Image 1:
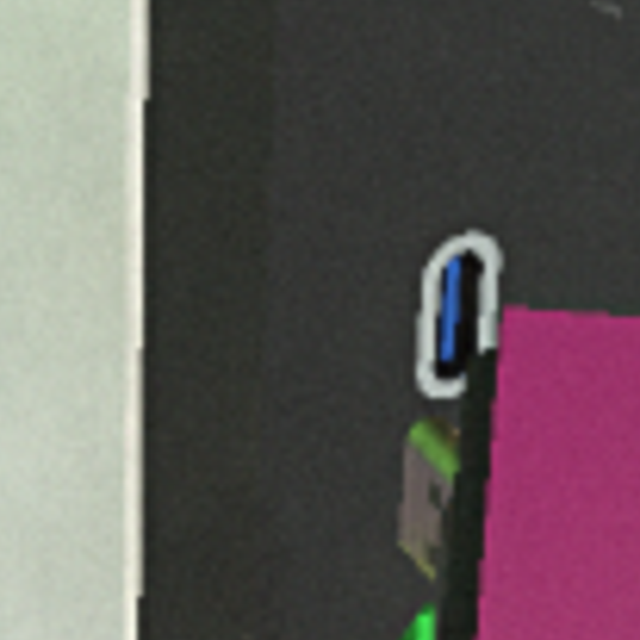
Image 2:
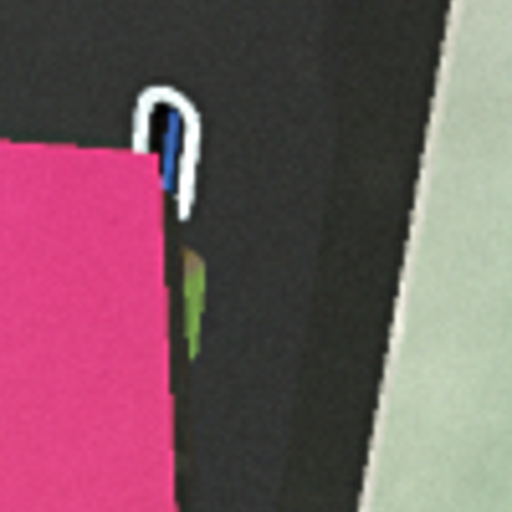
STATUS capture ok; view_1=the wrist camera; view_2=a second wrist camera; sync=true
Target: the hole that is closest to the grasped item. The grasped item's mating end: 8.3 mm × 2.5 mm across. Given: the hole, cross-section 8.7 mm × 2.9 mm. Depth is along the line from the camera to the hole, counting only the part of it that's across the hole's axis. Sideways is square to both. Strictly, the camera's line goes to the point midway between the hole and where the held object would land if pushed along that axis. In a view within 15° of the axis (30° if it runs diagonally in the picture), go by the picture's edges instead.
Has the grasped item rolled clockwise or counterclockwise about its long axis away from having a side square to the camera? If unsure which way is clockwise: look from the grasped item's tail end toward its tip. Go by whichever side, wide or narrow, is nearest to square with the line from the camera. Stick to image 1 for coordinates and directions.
clockwise

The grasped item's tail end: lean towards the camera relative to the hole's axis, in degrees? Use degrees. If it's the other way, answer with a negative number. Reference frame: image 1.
+1

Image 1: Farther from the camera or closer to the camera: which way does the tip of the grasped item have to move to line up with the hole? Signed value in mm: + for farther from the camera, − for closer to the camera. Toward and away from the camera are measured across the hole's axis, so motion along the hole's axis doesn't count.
+6.0

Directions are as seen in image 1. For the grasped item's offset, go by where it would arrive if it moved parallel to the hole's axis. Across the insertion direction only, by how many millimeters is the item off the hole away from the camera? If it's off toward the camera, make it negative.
-6.0 mm
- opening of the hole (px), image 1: (457, 316)
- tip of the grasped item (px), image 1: (422, 481)
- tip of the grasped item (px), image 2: (185, 303)
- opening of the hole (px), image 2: (164, 156)
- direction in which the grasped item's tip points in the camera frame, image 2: [0.59, -0.30, 0.75]
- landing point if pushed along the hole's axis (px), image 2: (284, 215)
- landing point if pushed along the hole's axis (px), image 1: (308, 357)

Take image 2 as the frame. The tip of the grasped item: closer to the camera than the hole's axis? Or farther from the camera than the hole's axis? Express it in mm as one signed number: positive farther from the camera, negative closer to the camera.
-5.1

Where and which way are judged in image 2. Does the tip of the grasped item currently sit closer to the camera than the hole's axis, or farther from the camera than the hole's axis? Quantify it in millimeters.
closer, 5.1 mm
